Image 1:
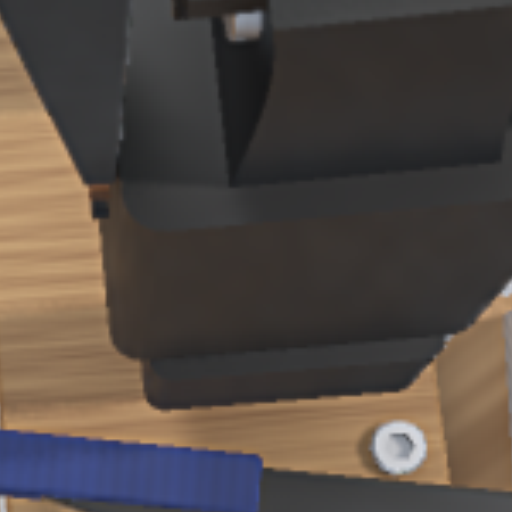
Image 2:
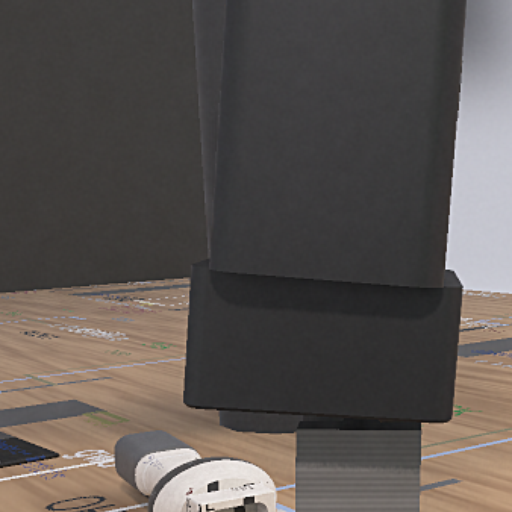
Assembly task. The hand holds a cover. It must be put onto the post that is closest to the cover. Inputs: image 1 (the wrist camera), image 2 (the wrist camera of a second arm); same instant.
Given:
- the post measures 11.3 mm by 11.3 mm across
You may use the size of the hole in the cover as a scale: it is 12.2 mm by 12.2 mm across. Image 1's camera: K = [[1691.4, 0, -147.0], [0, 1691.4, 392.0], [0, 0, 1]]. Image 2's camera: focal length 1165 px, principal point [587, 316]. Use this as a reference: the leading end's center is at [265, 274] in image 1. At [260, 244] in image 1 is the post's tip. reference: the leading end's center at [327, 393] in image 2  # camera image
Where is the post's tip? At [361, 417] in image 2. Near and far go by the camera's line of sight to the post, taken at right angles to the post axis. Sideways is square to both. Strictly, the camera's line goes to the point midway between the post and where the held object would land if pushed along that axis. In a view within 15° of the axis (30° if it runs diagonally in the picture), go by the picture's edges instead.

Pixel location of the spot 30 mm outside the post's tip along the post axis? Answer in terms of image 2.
[367, 101]

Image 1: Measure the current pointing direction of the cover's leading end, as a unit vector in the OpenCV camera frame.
[0.12, 0.22, 0.97]

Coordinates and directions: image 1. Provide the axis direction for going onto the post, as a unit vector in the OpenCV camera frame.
[0.12, 0.16, 0.98]

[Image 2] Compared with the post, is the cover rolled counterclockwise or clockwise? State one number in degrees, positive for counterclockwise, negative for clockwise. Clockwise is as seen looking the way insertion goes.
0

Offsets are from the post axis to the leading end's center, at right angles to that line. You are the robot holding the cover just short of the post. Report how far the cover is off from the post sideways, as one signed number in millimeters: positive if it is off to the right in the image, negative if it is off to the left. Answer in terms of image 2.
-3.3 mm

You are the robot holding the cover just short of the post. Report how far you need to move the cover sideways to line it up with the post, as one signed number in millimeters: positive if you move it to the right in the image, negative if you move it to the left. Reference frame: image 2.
+3.3 mm

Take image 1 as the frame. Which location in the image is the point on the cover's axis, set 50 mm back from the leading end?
[361, 32]

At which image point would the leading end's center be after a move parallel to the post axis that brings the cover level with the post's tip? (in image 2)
[326, 417]

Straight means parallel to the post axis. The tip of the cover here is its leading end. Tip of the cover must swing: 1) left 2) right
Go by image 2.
2

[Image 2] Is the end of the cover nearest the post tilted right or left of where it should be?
left

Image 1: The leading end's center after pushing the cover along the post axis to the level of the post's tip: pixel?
[262, 280]

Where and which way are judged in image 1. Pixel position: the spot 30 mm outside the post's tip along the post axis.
[308, 140]

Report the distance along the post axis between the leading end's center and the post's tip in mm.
2.3 mm

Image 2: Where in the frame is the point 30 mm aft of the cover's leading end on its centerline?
[350, 76]

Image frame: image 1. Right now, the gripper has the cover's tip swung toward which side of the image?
Right

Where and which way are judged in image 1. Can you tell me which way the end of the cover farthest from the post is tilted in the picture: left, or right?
Left
